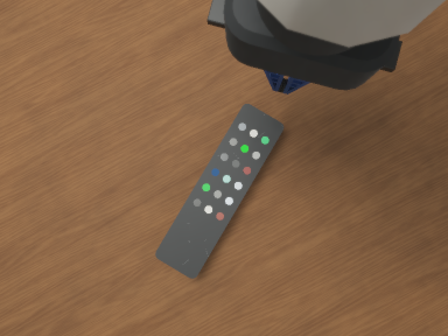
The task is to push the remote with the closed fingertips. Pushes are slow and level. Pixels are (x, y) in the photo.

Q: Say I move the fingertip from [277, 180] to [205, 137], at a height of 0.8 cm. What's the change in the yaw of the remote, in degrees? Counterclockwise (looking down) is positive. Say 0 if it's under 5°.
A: 41
